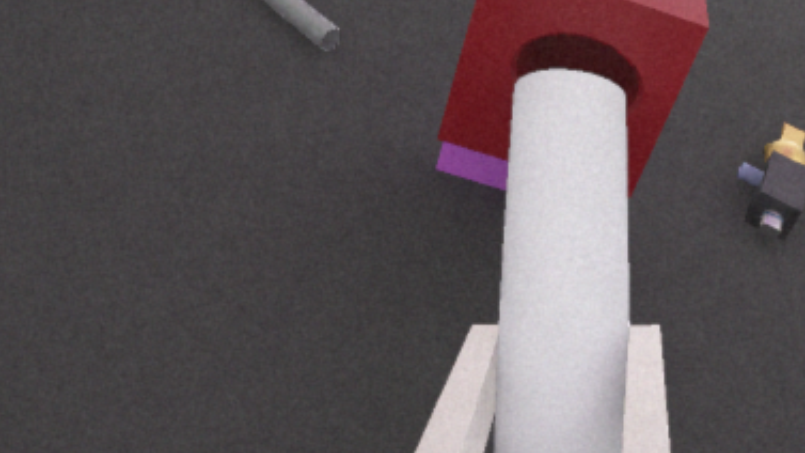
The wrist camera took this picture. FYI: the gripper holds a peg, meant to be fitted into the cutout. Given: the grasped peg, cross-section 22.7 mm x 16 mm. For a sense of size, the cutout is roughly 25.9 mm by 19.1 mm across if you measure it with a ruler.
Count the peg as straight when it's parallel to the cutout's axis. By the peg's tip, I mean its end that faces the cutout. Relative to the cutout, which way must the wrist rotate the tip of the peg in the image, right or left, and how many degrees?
Right, 5.8 degrees

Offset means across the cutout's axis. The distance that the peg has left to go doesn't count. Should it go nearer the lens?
Yes

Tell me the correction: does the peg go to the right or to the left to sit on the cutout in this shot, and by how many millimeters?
To the right, 1 millimeter

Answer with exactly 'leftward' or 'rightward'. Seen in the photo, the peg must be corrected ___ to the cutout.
rightward

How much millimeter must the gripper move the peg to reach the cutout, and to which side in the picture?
1 mm to the right

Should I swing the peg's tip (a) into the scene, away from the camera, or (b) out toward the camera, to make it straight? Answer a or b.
a

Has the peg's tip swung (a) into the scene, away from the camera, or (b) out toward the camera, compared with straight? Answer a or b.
b

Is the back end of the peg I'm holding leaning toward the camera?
No.

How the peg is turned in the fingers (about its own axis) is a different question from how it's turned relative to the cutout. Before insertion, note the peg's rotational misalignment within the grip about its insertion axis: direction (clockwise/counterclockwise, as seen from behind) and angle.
Clockwise, 19.7°

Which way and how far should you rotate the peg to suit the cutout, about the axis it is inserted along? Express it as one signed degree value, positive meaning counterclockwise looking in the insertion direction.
-2.4°
